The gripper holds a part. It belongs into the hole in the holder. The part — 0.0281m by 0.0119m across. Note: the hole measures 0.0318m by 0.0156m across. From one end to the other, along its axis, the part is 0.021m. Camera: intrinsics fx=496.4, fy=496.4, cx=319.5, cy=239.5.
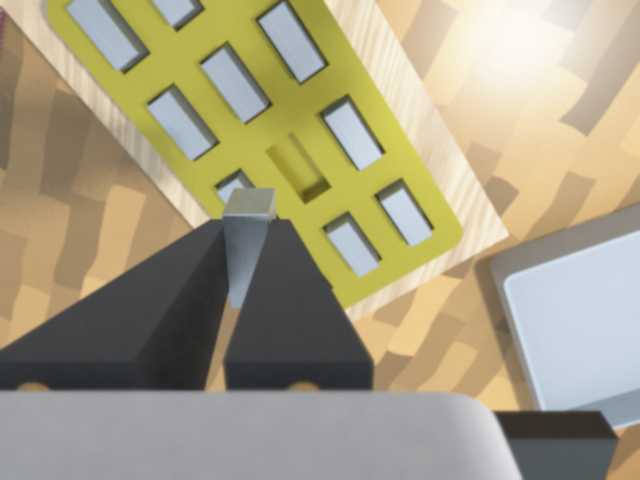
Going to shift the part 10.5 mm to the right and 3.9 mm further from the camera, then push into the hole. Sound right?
No. Roll the part 34.3° anticlockwise, as seen from its tail end. Then make that move, and guide it straight in.
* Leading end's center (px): (257, 231)
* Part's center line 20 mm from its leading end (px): (248, 262)
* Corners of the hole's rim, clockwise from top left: (264, 150), (292, 131), (332, 187), (304, 205)
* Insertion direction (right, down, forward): [0.00, -0.43, 0.90]
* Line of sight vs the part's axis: 25.4°
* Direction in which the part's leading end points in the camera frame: [0.00, -0.43, 0.90]
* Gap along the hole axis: 82.6 mm
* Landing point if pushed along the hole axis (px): (277, 156)
